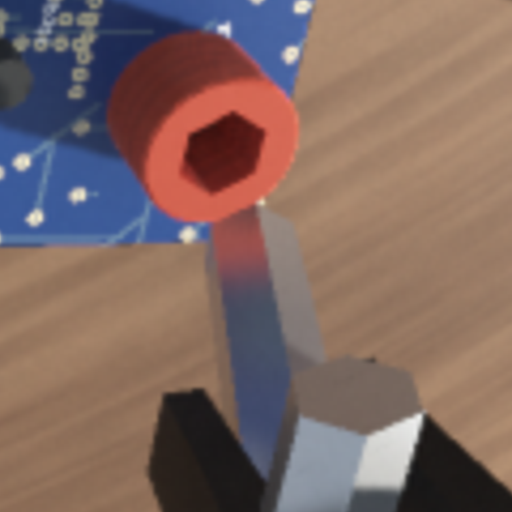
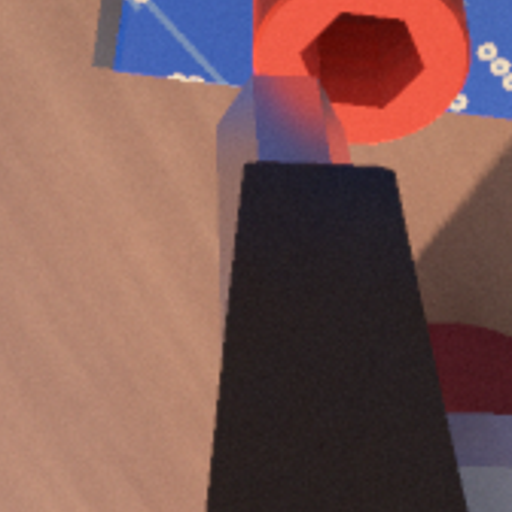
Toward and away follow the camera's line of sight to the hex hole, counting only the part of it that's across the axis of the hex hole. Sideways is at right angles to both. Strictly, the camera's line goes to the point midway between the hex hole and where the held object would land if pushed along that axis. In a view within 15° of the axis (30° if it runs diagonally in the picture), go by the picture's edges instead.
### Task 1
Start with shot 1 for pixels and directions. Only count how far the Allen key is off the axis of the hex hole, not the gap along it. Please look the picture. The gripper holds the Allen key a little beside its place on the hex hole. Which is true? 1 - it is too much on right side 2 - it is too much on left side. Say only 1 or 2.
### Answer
2
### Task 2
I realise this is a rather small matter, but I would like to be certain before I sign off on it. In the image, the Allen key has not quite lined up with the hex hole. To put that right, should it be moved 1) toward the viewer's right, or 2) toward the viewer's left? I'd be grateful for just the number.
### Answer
1
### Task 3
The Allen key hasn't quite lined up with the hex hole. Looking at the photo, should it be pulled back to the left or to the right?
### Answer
It should be pulled back to the right.
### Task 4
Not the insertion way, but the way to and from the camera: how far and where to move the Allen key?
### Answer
6 mm closer to the camera
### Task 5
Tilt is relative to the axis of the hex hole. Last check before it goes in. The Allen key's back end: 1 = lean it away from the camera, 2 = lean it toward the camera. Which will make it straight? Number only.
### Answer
1
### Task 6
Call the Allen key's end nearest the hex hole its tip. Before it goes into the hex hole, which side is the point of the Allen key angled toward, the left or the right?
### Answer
It's angled toward the right.
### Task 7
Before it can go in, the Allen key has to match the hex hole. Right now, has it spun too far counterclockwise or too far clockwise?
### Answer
counterclockwise
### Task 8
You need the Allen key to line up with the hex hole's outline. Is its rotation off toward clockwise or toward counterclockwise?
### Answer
It's off toward counterclockwise.
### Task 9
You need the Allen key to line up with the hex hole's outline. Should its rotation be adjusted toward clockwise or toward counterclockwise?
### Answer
It should be adjusted toward clockwise.
